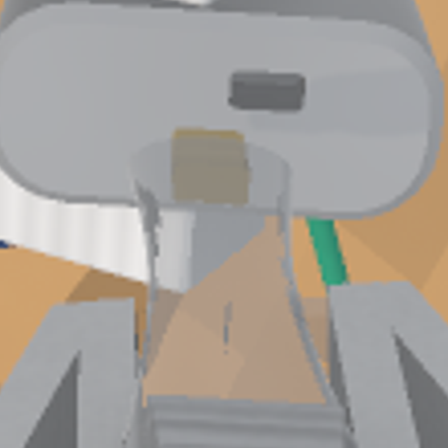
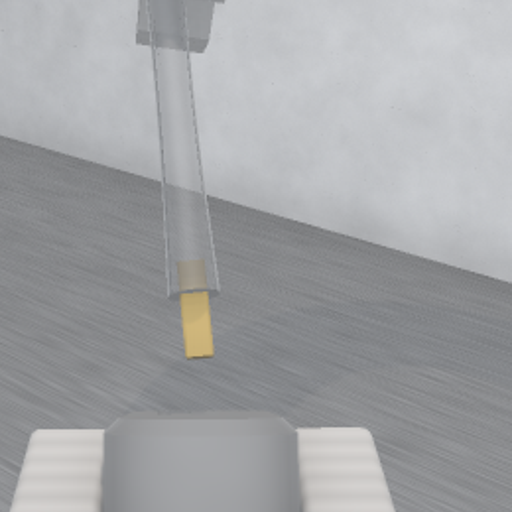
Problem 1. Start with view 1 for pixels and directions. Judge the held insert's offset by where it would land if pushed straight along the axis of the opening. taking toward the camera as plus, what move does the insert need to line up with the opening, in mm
+2.0 mm
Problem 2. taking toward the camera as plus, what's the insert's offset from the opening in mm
-2.0 mm
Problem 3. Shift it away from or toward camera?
Toward
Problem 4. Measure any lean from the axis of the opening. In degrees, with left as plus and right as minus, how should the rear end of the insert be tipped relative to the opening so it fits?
+2°
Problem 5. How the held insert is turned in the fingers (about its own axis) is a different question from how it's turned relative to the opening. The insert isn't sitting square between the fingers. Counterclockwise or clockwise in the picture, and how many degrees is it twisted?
Clockwise, 8°
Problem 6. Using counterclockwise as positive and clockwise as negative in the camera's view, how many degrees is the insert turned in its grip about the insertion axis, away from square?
-8°
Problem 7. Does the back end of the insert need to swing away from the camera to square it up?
Yes
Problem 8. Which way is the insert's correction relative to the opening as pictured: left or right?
Right
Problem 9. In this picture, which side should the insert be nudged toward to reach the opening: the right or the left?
It should be nudged toward the right.
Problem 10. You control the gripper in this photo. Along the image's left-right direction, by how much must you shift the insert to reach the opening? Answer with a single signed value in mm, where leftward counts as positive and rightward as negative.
-4.5 mm
